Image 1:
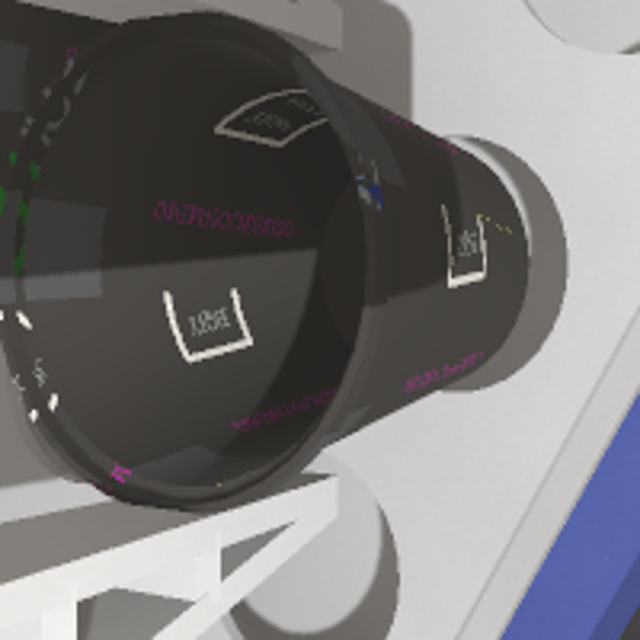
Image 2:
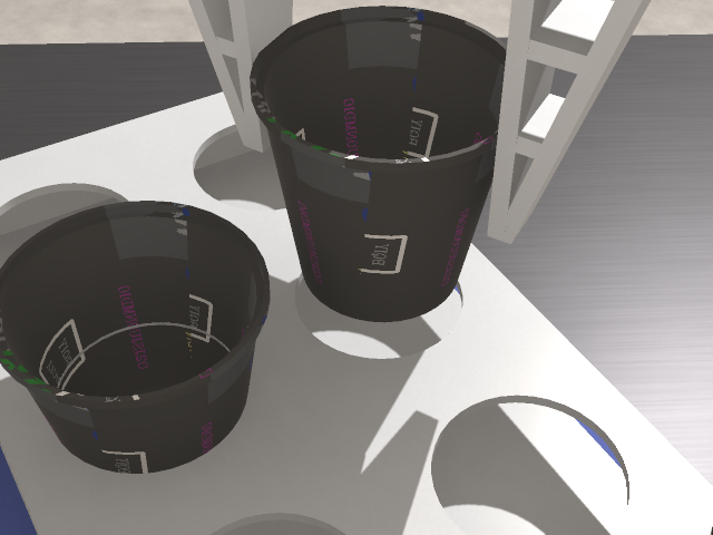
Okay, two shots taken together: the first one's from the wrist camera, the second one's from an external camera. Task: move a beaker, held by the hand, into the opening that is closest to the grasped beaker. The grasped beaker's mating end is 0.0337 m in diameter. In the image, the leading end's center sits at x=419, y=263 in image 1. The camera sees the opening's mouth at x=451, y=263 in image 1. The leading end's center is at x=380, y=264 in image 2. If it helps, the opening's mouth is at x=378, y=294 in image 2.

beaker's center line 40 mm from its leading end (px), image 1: x=215, y=262
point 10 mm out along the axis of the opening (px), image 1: x=414, y=263
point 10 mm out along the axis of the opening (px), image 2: x=380, y=262
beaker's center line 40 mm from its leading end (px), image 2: x=387, y=109
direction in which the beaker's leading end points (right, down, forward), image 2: [-0.02, 0.71, 0.70]
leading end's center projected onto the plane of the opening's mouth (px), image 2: x=379, y=294
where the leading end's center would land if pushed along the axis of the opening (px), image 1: x=452, y=263

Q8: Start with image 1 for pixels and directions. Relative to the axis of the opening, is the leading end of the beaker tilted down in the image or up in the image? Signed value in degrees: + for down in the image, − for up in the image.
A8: 0

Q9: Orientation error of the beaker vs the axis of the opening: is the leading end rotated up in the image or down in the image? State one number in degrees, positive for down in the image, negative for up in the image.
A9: 0

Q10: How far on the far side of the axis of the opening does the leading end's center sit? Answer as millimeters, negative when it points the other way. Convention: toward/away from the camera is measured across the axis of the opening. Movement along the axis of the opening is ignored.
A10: -0.2

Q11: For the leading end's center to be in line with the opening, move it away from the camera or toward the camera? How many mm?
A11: away, 0.2 mm
